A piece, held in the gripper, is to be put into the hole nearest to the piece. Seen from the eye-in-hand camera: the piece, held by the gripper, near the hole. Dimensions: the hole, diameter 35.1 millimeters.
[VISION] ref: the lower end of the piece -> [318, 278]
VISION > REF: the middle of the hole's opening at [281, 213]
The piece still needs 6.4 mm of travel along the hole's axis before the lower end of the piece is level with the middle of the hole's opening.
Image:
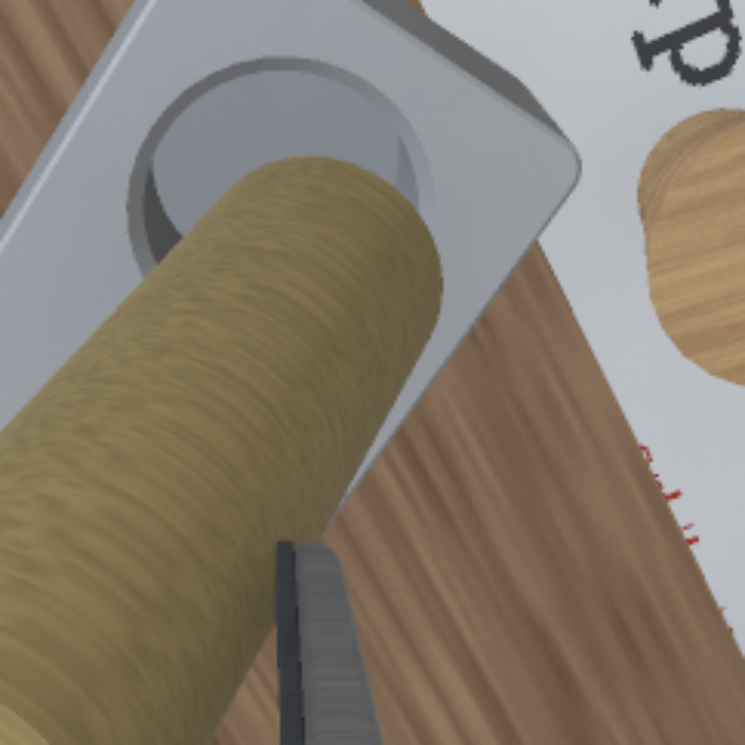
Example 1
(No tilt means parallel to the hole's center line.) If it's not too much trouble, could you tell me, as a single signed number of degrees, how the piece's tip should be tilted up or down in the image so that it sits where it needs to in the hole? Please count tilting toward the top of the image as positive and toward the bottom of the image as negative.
-6°
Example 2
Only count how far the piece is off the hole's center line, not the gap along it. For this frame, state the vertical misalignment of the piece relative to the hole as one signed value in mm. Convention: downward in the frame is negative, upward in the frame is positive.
-6.7 mm
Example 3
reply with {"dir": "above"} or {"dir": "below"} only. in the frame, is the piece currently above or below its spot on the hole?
{"dir": "below"}
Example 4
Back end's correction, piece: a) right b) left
a
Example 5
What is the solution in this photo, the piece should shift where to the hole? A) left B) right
A
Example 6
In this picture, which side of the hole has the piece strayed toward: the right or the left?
It has strayed toward the right.
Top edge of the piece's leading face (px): [318, 156]
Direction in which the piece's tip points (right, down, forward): [0.30, -0.46, 0.84]
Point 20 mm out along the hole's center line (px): [285, 255]
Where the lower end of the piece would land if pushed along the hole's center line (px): [316, 264]
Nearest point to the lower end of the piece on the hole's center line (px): [282, 225]
